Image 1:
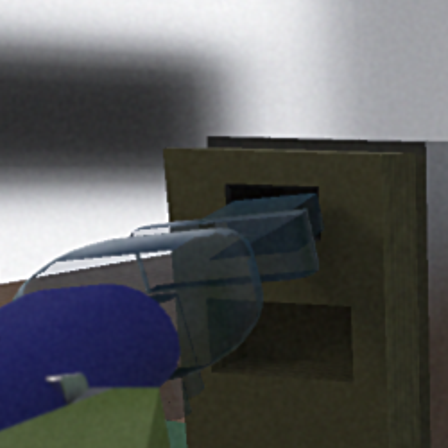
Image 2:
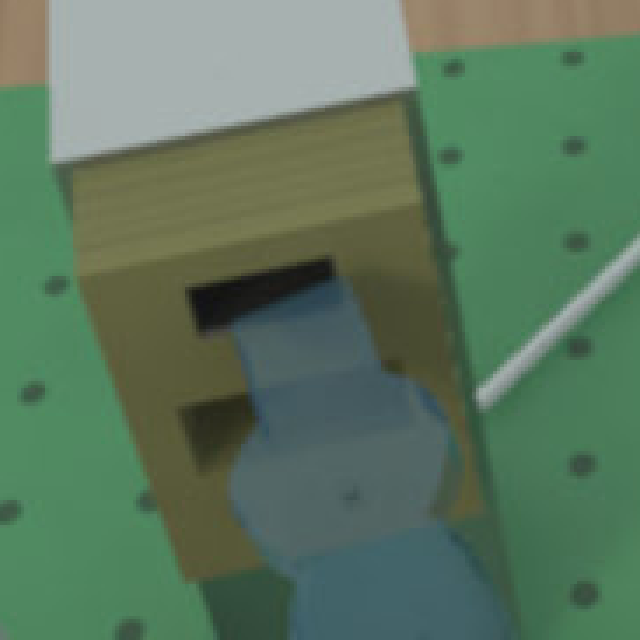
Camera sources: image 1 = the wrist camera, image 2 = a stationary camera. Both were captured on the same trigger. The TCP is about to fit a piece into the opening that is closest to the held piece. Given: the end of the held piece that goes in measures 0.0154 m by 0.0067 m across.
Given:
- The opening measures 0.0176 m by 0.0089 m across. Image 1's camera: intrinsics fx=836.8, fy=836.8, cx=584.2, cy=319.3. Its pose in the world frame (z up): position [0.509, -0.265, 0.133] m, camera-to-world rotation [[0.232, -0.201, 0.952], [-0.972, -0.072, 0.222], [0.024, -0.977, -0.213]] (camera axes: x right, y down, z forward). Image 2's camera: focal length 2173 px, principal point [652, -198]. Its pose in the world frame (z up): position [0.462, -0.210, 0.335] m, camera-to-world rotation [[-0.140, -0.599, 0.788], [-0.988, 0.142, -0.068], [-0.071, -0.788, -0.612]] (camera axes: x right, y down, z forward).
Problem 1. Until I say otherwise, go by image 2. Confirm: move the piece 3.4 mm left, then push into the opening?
Not yet. Swing the piece's back end 9° left and 7° closer to the camera, pivoting on its tip. Twist it 6° clockwise, as seen from its back end. Then make that move, and push it straight in.
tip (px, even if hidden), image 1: [280, 214]
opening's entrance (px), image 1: [272, 212]
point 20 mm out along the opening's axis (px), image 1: [210, 222]
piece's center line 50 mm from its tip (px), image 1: [147, 304]
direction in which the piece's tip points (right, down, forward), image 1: [0.00, -0.35, 0.94]
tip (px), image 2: [294, 310]
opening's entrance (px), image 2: [265, 297]
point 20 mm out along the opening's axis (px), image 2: [279, 424]
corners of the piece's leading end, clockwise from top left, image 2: [232, 321], [342, 275], [354, 300], [246, 345]
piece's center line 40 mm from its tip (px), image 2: [385, 592]
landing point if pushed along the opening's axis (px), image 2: [291, 291]
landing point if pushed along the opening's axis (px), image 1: [289, 212]
